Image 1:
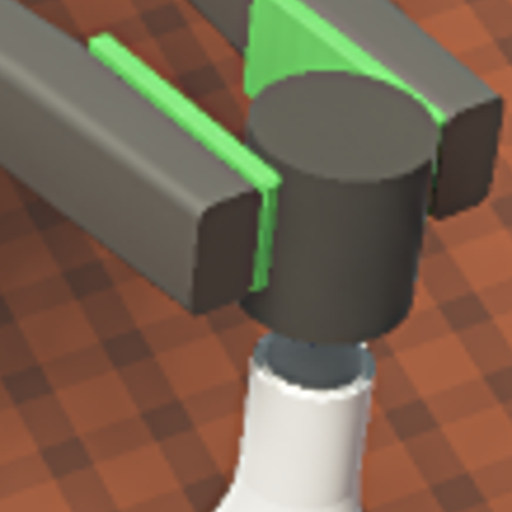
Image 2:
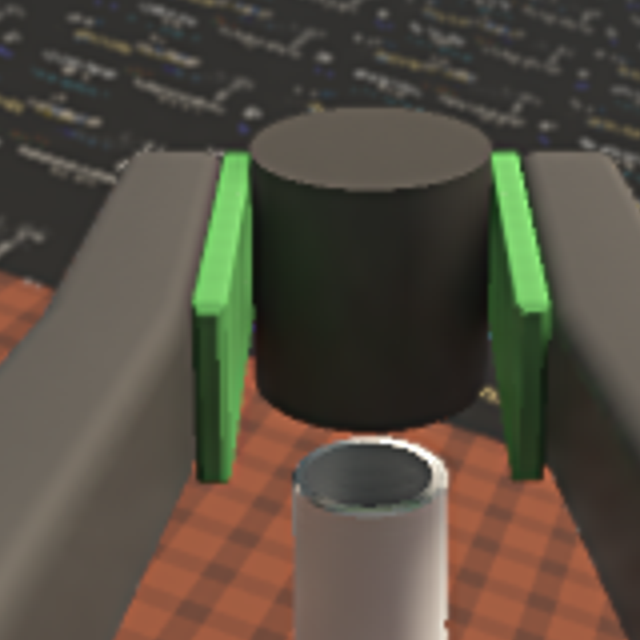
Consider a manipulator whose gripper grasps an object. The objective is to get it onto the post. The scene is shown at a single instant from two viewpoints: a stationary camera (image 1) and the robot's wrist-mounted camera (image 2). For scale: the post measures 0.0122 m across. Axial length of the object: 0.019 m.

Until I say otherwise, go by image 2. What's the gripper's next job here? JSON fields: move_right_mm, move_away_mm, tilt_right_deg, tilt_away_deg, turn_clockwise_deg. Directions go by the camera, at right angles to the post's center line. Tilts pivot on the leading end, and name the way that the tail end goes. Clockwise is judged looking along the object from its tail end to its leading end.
{"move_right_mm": -0.1, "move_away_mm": 0.2, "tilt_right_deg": 0, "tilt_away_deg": 0, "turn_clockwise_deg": 0}
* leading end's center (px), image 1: (321, 290)
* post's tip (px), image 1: (314, 359)
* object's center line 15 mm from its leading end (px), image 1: (338, 162)
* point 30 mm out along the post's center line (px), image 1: (348, 103)
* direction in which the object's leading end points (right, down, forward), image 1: [-0.12, 0.69, 0.71]
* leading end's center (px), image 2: (370, 379)
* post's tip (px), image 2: (369, 473)
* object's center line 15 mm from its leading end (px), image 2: (370, 198)
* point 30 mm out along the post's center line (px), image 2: (369, 114)
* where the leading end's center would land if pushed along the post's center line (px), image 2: (370, 474)
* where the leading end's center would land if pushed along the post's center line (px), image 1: (312, 359)

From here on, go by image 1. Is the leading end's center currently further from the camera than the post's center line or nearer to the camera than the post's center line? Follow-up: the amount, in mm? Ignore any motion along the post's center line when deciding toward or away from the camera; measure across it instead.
further, 0.1 mm
